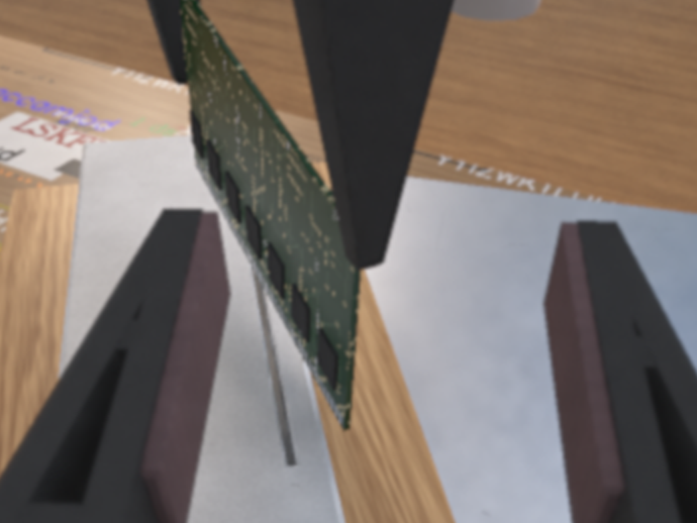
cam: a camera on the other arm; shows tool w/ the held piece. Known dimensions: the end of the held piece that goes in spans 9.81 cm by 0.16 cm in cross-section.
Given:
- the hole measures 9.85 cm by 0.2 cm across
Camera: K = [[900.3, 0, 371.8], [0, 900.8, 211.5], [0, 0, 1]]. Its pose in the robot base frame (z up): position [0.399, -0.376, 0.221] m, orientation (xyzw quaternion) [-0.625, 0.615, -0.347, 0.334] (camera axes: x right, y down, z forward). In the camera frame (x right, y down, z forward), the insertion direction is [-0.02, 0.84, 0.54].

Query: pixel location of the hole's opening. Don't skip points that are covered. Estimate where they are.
[264, 315]

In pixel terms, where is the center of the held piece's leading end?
[261, 279]

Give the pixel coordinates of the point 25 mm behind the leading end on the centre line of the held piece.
[259, 203]

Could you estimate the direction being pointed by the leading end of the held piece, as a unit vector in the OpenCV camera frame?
[-0.06, 0.75, 0.66]

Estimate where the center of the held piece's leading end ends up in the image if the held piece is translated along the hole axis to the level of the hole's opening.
[263, 308]

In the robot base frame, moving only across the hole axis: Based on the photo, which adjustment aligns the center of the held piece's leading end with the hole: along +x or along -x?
-x

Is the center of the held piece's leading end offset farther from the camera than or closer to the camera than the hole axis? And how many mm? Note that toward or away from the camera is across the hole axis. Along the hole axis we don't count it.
3 mm farther

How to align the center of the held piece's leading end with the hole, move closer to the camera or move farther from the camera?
Closer

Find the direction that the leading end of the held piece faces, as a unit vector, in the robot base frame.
[0.15, 0.04, -0.99]

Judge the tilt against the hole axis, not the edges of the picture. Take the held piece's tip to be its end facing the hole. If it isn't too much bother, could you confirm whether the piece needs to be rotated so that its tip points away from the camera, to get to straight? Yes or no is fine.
No

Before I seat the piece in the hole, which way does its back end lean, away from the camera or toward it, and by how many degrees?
Toward the camera, by 9 degrees.

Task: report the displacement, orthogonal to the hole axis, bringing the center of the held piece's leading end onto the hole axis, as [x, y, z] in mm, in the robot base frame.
[-3.0, -0.6, 0.0]

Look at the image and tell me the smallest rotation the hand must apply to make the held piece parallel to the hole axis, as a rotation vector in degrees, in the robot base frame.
[-2, 9, 0]

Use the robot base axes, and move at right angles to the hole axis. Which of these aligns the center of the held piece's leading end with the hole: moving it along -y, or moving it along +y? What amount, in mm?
1 mm -y

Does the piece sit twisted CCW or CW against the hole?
It sits twisted 15° CCW.

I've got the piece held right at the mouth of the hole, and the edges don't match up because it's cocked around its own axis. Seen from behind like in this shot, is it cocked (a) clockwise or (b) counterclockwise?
b
